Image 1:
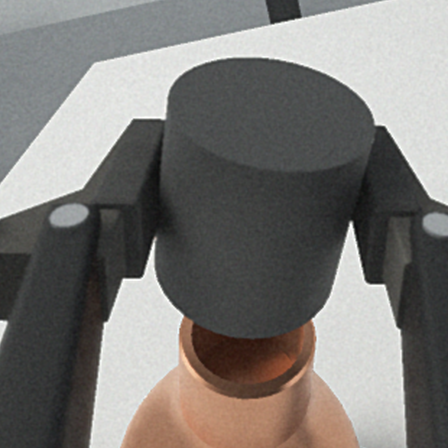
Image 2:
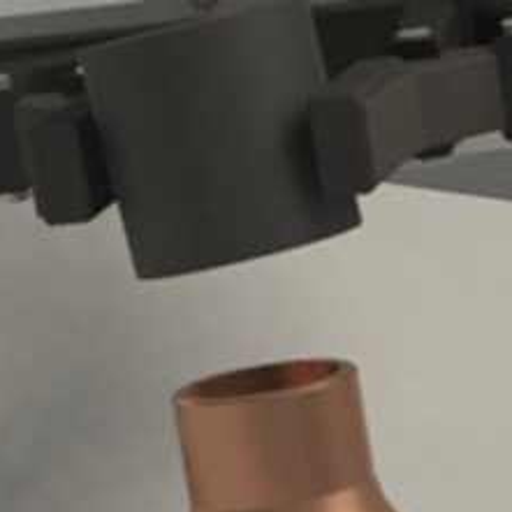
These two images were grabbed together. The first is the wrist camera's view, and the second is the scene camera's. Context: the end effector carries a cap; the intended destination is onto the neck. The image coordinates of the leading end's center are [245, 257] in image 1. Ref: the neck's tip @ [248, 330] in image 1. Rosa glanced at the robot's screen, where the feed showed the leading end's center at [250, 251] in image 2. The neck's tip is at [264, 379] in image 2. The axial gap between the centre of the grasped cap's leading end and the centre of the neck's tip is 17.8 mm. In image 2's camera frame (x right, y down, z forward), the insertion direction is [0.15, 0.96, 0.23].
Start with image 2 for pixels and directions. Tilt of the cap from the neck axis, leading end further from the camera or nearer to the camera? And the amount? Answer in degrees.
4° nearer
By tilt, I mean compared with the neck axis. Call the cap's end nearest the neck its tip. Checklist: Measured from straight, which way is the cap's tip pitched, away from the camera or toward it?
The tip is pitched 4° toward the camera.
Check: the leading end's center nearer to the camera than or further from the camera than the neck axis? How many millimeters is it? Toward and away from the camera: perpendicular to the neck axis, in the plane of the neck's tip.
0.2 mm nearer
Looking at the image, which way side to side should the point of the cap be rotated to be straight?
Left
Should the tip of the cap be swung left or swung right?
It should be swung left.
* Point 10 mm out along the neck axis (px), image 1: [250, 290]
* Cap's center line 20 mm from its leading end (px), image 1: [261, 166]
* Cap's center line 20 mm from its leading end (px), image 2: [213, 108]
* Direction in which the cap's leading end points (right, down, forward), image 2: [0.23, 0.96, 0.17]
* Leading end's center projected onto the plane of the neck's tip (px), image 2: [272, 378]
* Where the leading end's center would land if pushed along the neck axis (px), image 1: [241, 330]
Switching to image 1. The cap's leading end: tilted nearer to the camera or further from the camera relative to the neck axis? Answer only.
Further
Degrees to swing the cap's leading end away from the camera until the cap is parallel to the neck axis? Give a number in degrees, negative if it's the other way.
-2
